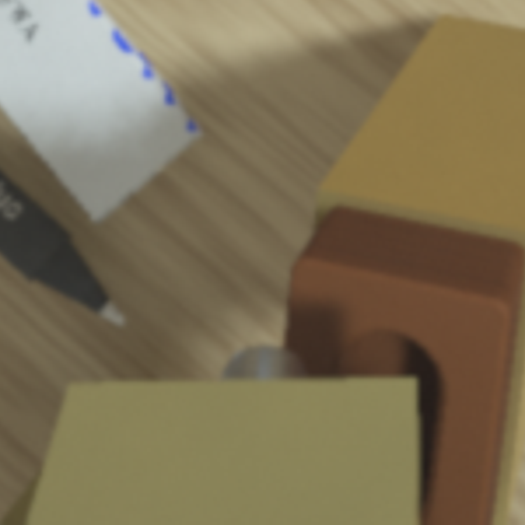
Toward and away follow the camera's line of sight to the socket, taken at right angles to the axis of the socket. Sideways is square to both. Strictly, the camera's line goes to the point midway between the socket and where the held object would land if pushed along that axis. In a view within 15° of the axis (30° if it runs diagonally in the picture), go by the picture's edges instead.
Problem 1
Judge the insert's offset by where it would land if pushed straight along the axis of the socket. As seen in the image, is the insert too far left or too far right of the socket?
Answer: Too far left

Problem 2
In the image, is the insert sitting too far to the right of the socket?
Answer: No

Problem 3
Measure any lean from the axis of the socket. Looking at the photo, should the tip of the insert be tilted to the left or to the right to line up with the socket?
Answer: To the right.

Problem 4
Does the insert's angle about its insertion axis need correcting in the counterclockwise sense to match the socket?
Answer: No.

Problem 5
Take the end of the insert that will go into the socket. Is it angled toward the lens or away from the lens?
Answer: Toward the lens

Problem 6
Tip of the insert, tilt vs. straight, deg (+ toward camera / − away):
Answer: 13°

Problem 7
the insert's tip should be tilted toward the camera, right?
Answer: no
